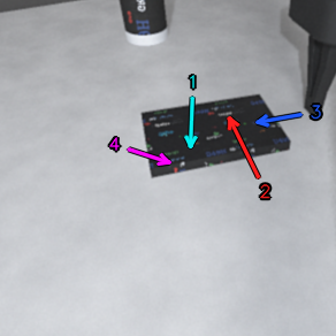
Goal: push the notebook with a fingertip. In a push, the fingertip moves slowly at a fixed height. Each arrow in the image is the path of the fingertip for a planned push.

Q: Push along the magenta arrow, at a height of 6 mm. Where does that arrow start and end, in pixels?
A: From [129, 149] to [168, 162]

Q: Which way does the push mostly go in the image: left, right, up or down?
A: right

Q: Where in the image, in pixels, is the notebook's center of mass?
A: [212, 130]

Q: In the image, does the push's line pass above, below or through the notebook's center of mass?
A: Below it

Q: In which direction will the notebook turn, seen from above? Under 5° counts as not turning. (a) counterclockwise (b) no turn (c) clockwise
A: a
